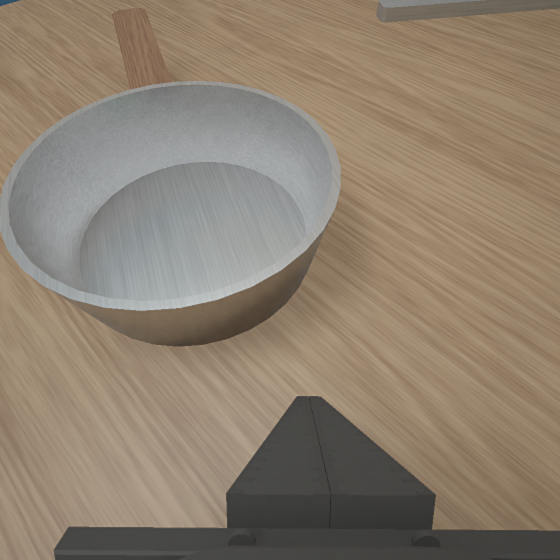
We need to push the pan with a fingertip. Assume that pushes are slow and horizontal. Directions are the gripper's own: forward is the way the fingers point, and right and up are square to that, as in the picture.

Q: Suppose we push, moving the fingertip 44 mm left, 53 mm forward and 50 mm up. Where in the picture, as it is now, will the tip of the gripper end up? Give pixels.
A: (207, 252)

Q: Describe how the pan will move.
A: It slides along with almost no turn.

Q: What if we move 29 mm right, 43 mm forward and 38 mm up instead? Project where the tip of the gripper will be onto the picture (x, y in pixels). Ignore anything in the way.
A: (368, 283)

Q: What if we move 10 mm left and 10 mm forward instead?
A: (280, 398)

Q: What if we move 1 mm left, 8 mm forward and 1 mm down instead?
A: (304, 404)

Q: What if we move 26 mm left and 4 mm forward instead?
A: (236, 407)

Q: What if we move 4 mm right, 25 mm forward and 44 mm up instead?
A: (317, 278)
